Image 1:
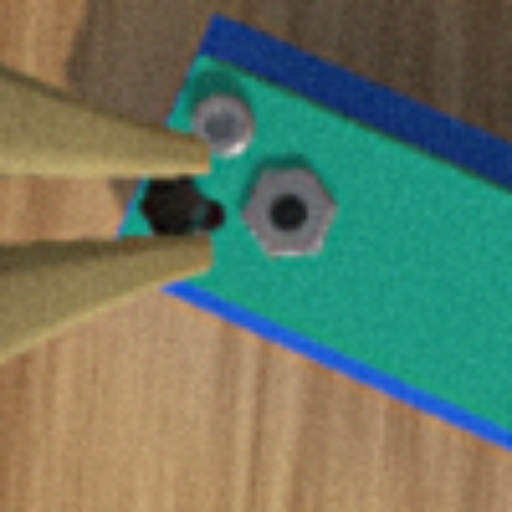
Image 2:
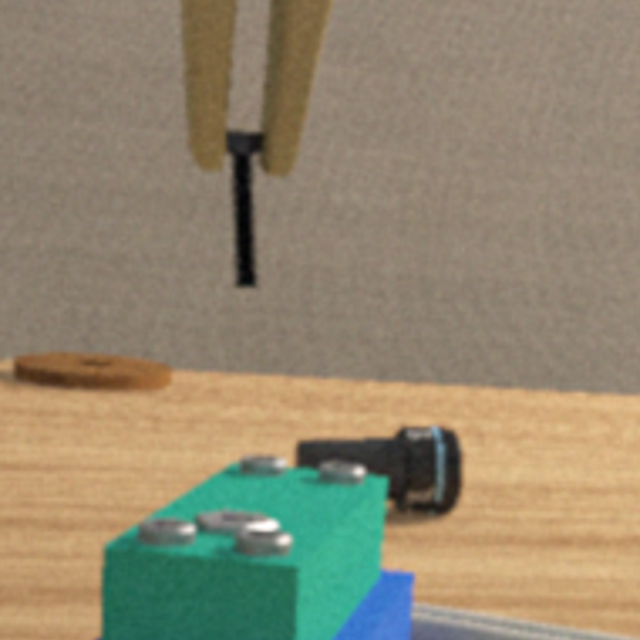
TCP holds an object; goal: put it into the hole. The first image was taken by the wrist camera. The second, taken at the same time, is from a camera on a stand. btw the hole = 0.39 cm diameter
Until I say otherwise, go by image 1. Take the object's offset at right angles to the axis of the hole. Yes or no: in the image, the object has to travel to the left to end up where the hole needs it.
No
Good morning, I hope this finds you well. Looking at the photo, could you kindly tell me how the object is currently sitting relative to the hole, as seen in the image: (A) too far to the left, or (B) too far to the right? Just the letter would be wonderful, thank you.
A
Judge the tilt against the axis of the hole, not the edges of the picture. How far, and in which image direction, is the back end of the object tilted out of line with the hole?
3° to the right
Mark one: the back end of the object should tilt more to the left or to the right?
left
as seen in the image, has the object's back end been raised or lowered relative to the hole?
it's been raised.
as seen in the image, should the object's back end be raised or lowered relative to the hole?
it should be lowered.
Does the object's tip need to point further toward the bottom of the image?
No
